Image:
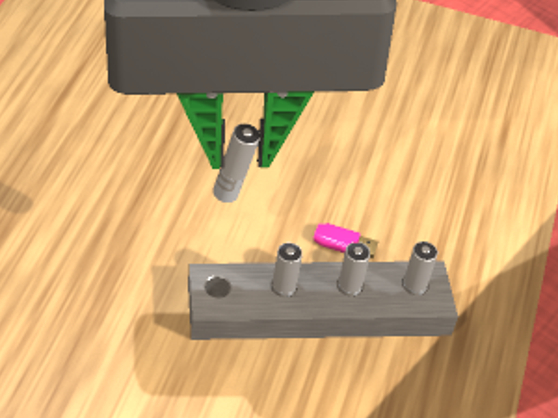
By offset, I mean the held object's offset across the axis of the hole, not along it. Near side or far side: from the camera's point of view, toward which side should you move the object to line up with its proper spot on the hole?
Near side
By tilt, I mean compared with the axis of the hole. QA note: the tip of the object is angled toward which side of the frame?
Left
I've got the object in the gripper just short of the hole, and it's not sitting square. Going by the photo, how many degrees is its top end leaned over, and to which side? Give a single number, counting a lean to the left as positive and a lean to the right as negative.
-9°
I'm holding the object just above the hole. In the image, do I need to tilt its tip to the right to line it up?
Yes
